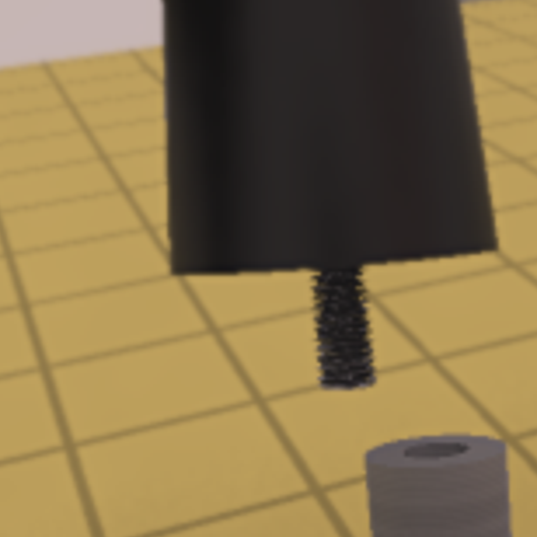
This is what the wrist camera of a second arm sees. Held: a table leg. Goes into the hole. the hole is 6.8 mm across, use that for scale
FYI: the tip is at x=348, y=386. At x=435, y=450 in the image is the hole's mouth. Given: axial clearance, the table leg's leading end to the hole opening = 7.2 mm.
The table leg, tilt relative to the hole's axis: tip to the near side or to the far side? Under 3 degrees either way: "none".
none
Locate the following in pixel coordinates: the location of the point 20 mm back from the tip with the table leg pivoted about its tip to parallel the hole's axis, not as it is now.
x=328, y=175
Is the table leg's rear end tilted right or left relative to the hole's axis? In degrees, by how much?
0 degrees
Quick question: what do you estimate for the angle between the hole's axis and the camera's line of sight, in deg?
77
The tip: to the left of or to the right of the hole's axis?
Left
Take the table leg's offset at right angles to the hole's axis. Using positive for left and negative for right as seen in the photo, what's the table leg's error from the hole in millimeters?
+8.1 mm
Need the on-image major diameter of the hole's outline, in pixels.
67
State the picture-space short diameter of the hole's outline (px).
15
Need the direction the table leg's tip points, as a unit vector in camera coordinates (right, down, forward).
[0.07, 0.97, 0.24]
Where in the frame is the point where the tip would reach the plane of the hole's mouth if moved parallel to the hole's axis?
x=354, y=457
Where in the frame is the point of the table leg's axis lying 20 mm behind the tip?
x=328, y=175
